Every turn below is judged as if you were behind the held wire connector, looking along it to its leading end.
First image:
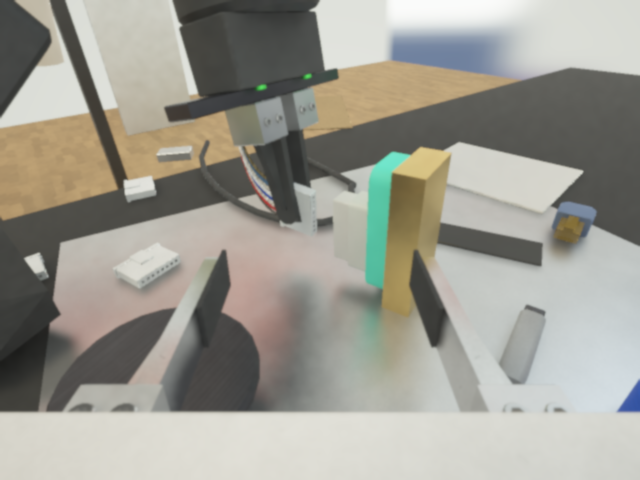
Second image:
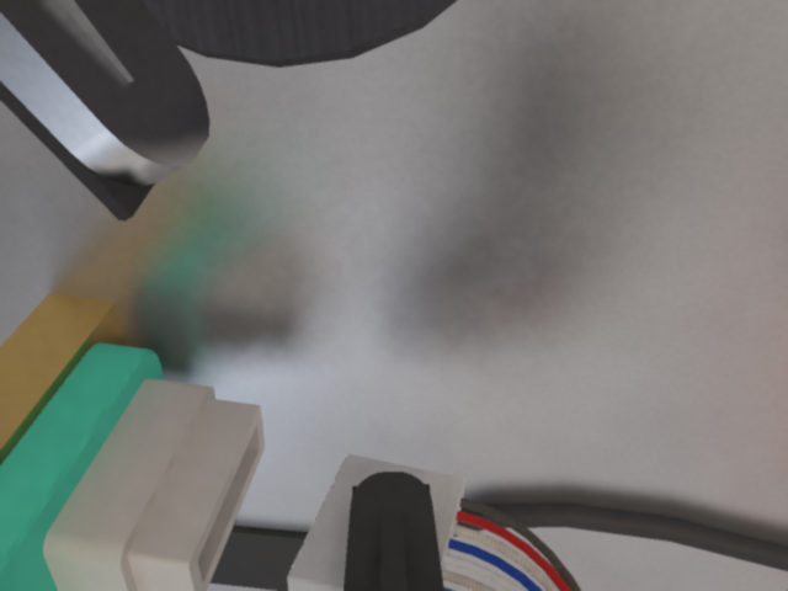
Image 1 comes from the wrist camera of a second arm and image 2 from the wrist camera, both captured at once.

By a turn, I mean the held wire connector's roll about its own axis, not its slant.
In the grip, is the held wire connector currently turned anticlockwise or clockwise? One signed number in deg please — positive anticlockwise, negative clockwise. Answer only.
-9

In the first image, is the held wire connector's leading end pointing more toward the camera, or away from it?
toward
